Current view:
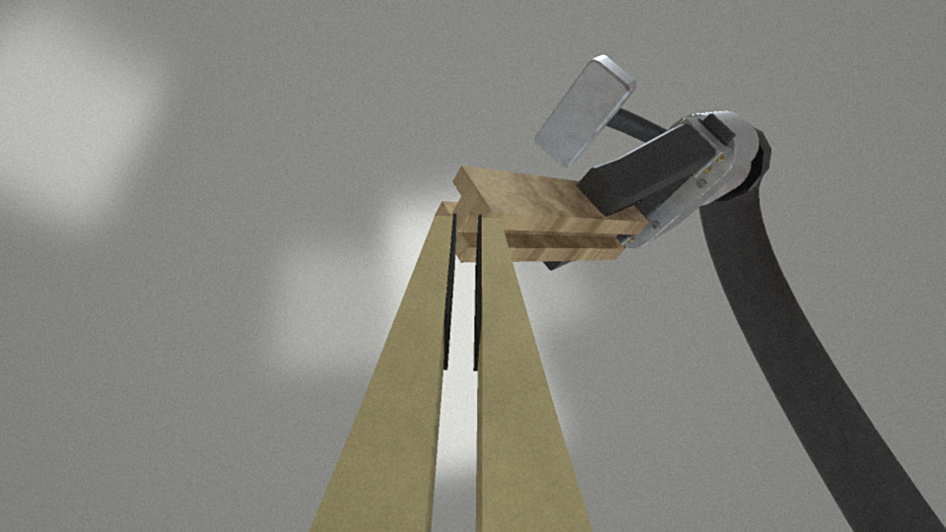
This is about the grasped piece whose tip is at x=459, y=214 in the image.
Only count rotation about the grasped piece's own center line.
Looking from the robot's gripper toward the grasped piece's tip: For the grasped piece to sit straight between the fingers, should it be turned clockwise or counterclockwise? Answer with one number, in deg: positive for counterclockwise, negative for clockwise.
6

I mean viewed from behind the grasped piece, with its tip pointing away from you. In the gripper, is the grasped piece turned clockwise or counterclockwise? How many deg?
clockwise, 6 degrees

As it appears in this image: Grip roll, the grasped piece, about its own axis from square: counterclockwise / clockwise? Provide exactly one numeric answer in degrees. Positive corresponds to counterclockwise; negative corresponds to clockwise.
6

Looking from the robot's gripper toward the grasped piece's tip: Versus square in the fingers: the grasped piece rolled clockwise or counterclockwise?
clockwise
